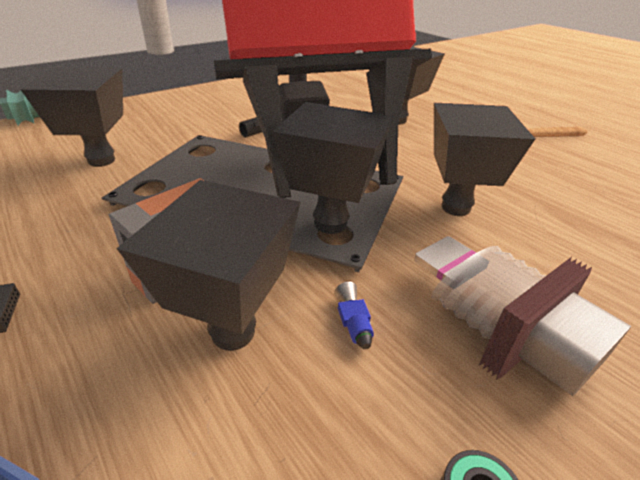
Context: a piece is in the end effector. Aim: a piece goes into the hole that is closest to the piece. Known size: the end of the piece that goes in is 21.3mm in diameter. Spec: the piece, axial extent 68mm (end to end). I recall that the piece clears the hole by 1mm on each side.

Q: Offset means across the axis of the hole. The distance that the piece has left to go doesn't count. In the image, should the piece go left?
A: No

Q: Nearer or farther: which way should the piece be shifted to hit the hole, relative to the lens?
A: Nearer
